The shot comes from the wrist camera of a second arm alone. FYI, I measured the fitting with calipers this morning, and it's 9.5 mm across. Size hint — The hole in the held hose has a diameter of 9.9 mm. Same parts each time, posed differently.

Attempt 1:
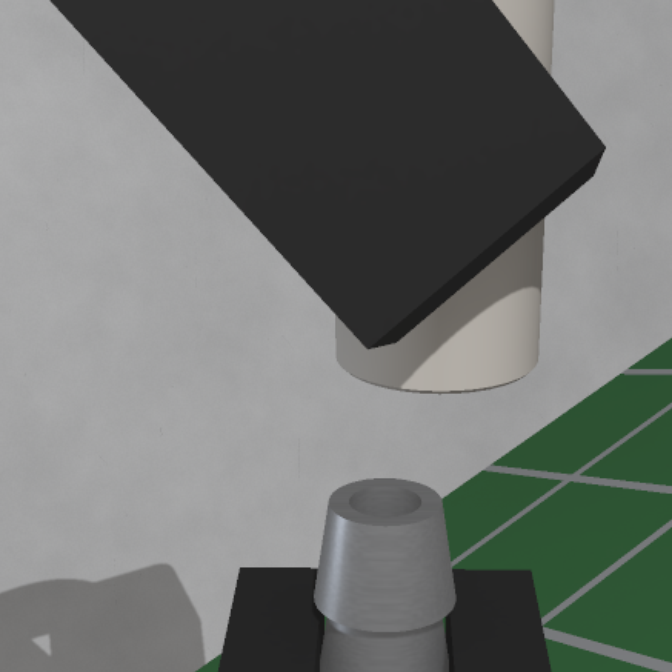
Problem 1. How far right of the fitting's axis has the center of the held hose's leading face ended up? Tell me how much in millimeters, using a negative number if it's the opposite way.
3.2

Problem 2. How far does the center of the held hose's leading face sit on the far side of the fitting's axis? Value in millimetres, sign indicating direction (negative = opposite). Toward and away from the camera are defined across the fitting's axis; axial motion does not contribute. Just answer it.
1.8

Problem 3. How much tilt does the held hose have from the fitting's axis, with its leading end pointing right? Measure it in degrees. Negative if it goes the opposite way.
0
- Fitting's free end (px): (385, 501)
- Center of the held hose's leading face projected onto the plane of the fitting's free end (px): (434, 490)
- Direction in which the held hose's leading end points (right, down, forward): [0.01, 0.93, 0.37]

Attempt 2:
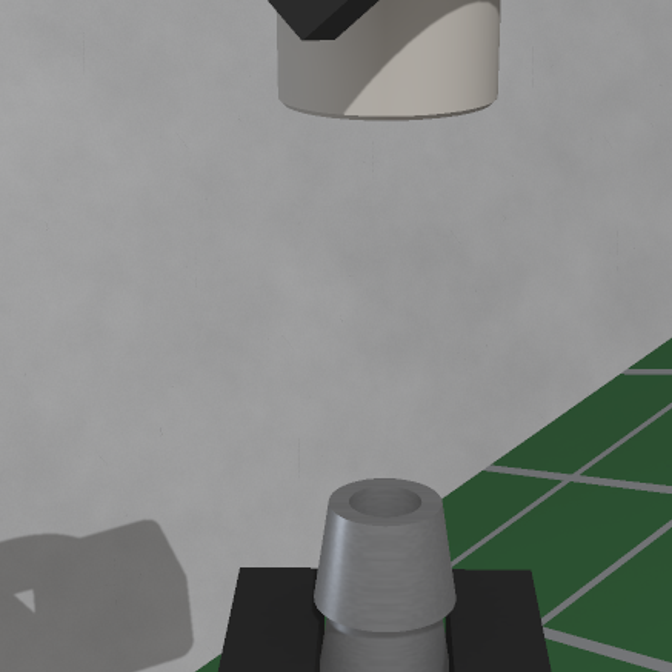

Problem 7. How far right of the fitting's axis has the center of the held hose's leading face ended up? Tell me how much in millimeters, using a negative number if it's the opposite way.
0.0

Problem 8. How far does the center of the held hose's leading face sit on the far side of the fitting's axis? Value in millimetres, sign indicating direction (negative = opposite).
0.0

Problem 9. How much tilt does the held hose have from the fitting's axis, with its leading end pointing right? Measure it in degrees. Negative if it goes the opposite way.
0
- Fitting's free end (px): (385, 501)
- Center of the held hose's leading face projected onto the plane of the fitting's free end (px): (385, 501)
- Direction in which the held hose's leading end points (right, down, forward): [0.01, 0.93, 0.37]

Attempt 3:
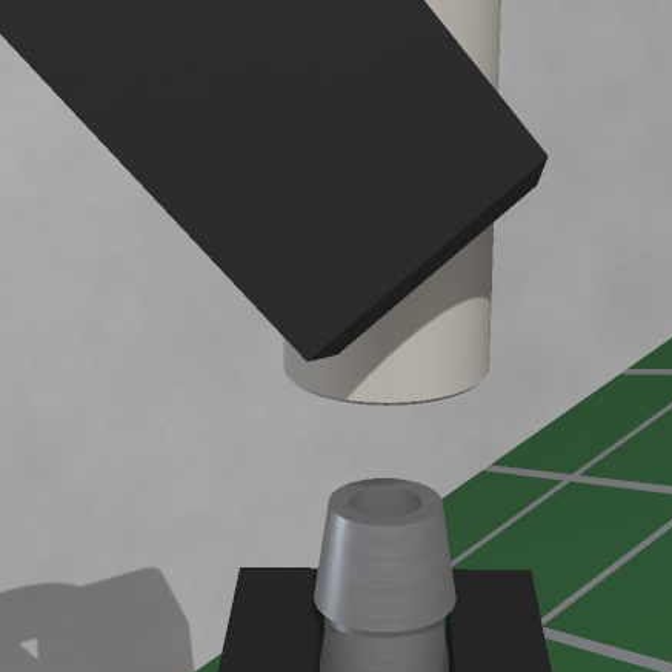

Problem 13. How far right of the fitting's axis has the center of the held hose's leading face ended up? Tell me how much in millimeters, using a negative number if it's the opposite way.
0.0

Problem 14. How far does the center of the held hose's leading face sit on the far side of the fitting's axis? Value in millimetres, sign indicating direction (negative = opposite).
0.0

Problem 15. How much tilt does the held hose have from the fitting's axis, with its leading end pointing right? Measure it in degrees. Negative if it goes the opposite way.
0
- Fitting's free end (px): (385, 501)
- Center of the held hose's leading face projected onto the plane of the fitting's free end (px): (385, 501)
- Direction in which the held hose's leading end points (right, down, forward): [0.01, 0.93, 0.37]

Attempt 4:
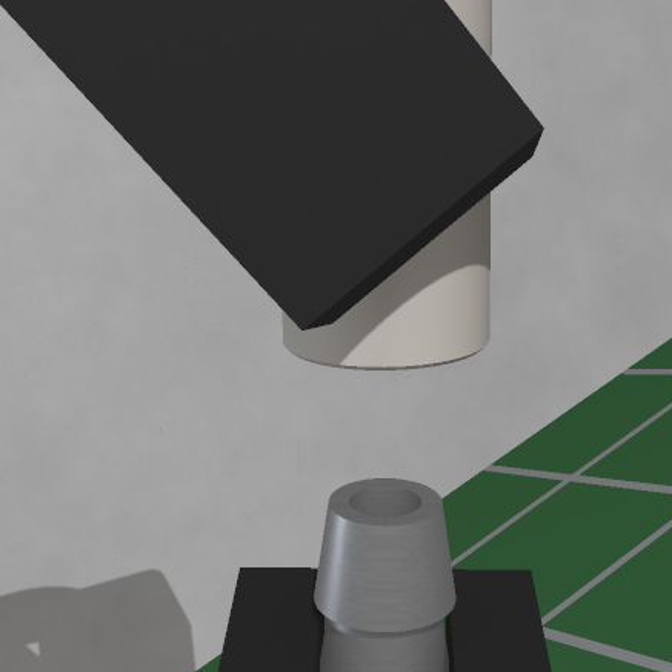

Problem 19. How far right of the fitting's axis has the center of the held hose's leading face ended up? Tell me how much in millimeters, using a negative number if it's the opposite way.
0.0

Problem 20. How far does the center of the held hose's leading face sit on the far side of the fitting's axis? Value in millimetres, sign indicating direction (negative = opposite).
0.0

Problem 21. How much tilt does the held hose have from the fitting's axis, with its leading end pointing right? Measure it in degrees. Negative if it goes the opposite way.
1
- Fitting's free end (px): (385, 501)
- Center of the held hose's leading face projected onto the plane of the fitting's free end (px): (385, 501)
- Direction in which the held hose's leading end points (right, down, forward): [0.03, 0.95, 0.31]
